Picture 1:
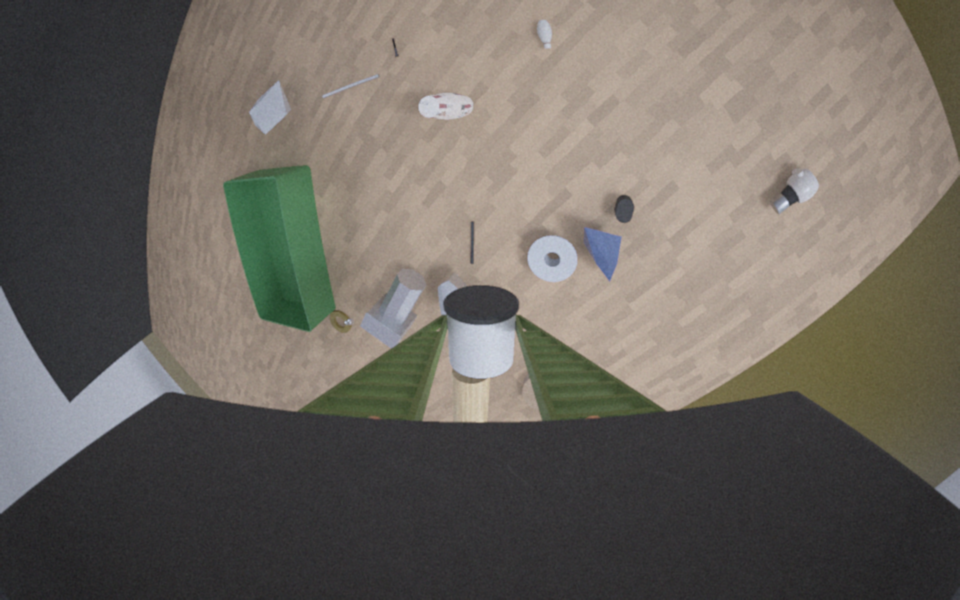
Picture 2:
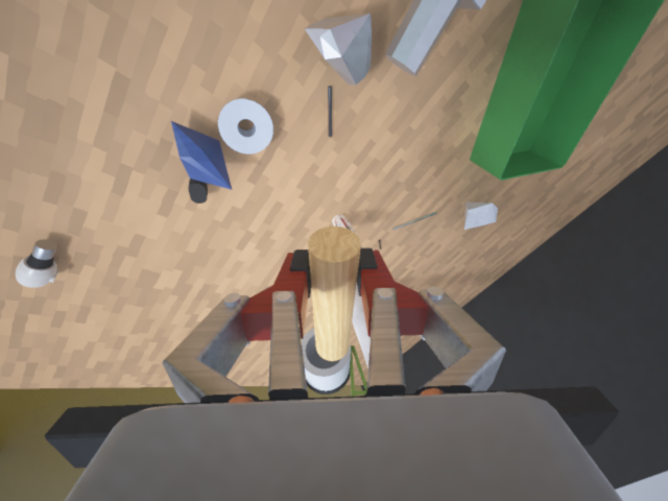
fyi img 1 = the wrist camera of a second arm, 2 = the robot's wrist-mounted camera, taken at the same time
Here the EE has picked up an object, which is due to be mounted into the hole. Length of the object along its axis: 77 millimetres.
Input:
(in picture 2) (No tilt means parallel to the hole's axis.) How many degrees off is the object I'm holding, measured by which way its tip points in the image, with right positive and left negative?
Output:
-2°
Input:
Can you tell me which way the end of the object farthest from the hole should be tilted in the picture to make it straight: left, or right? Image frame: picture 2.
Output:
Left
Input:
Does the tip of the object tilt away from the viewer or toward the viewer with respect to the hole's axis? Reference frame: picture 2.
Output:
Toward
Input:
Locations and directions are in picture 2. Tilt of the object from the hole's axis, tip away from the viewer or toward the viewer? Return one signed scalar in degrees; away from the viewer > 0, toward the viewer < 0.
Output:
-3
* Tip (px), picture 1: [471, 371]
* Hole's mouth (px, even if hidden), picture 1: [481, 358]
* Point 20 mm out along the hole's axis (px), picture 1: [480, 390]
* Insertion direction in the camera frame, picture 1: [0.00, -0.90, -0.44]
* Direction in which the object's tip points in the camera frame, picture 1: [0.03, -0.87, -0.49]
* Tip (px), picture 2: [332, 344]
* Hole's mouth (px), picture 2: [324, 349]
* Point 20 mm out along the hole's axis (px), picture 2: [322, 334]
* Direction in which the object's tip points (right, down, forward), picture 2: [-0.03, 0.70, 0.71]
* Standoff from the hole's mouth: 7.3 mm
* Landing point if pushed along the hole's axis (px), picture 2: [332, 349]
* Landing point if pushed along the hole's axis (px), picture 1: [471, 358]
